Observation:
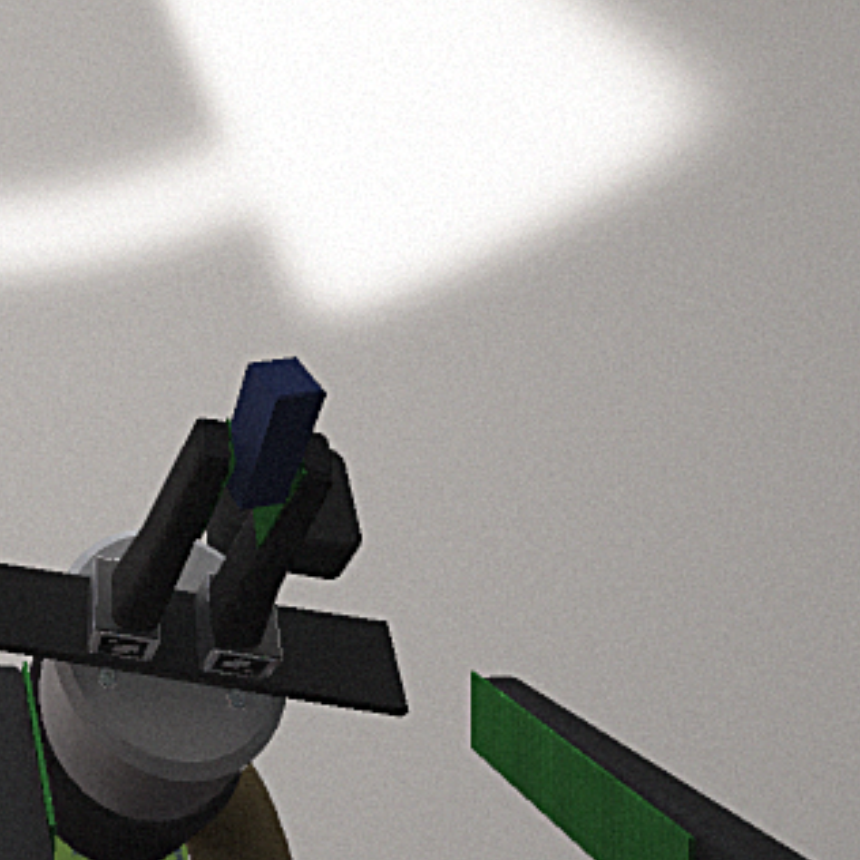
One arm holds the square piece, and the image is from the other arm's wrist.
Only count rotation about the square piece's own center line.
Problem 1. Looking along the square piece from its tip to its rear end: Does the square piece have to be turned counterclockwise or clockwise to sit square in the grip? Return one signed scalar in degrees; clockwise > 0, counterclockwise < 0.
20
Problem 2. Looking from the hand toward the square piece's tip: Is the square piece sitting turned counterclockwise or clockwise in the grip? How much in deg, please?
Clockwise, 20°
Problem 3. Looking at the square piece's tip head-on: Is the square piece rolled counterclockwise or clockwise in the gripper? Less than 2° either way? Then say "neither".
Counterclockwise
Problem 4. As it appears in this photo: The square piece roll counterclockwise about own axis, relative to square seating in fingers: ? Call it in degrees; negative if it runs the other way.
20
